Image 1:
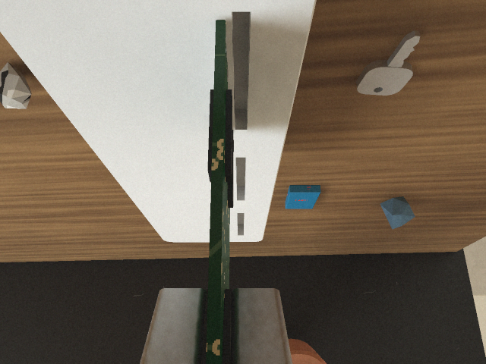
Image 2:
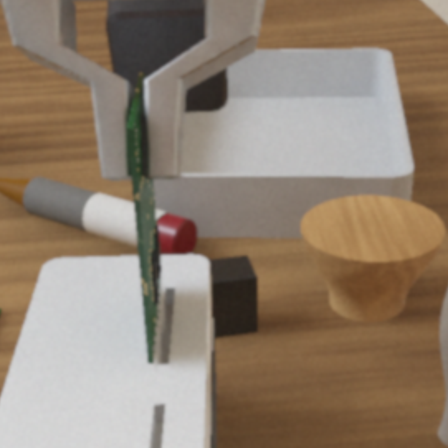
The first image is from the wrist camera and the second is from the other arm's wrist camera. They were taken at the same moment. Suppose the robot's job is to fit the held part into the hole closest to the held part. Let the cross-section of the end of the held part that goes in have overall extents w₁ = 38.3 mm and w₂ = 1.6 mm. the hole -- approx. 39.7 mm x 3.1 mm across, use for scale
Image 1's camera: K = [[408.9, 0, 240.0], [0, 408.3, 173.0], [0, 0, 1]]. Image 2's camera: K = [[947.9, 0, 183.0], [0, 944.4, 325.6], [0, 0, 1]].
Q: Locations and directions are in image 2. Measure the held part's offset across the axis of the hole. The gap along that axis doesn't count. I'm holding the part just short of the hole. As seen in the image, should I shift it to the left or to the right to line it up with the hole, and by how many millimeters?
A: To the right, 3.4 mm
